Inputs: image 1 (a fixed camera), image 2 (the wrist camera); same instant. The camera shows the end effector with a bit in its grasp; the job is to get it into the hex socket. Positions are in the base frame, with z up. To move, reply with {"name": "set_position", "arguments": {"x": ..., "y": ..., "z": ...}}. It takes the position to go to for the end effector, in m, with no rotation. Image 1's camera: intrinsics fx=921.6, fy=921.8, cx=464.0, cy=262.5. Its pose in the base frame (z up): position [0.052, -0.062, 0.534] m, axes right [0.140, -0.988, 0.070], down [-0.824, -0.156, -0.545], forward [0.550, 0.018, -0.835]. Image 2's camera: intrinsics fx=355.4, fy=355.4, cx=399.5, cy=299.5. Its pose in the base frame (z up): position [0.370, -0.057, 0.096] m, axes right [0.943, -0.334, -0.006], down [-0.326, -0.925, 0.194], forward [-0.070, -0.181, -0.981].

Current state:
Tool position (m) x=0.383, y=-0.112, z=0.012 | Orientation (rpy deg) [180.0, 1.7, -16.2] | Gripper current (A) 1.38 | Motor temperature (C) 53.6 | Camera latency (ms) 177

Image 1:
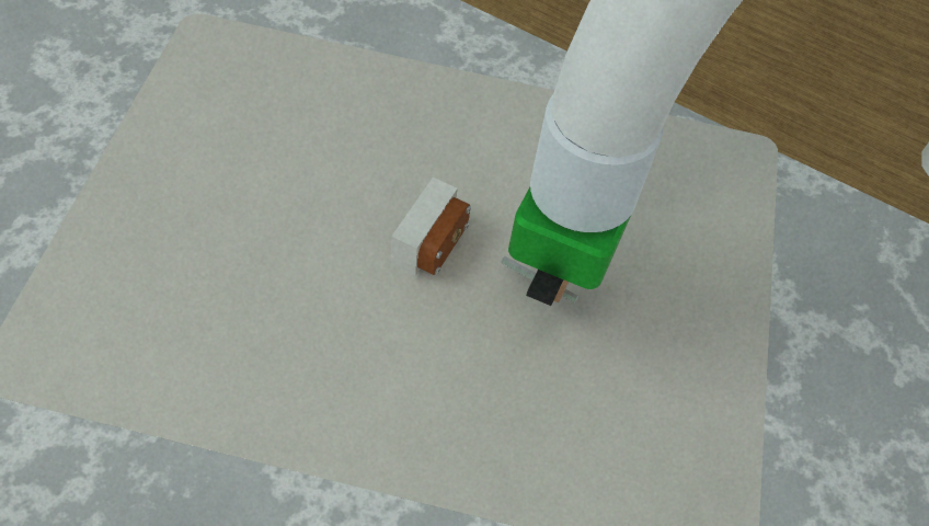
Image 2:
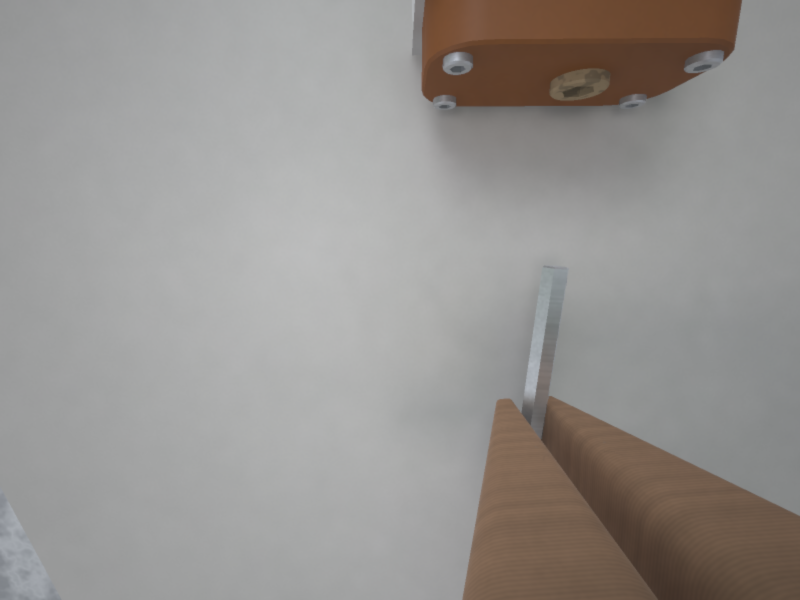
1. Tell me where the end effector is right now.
x=0.383, y=-0.112, z=0.012
